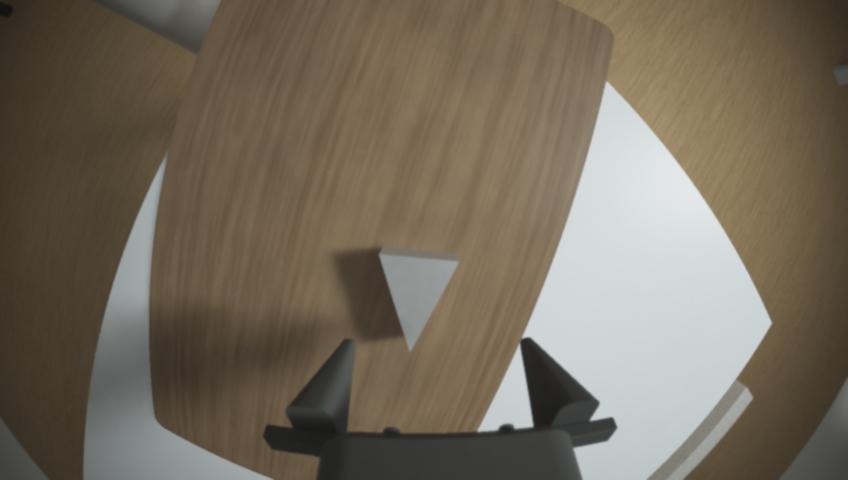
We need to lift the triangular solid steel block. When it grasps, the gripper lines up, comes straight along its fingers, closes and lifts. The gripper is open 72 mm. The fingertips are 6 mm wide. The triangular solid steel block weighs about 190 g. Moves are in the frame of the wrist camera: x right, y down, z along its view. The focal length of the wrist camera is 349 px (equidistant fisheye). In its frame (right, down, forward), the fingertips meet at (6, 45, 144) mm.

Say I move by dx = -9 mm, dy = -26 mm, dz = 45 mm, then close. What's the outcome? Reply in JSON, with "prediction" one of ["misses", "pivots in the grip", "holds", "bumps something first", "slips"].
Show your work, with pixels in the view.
Open fingertips: (353, 272) and (484, 273)
Their height above the table: 14 mm
Way in: clear.
The fingers overlap it by 10 mm from their tips.
Width at the pads: 35 mm
Once gripped, the pads press on it about 20° from head-on.
Weight: about 190 g
Center of mass: (416, 285)
The pads can hold that.
Answer: {"prediction": "holds"}

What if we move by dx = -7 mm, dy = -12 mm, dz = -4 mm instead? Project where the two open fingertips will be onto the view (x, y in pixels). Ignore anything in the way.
(336, 318) and (509, 319)

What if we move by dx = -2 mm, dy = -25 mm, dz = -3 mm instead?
(347, 287) and (520, 287)

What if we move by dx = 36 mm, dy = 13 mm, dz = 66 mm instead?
(434, 332) and (545, 328)
